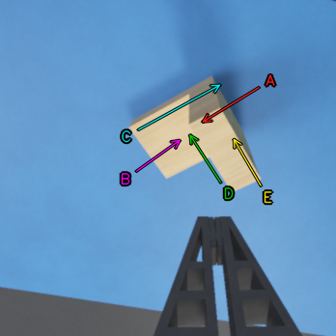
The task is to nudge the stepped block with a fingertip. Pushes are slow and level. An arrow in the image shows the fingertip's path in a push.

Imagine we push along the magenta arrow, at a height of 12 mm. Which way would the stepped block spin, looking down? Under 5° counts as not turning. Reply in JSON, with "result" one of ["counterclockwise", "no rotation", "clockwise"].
{"result": "no rotation"}
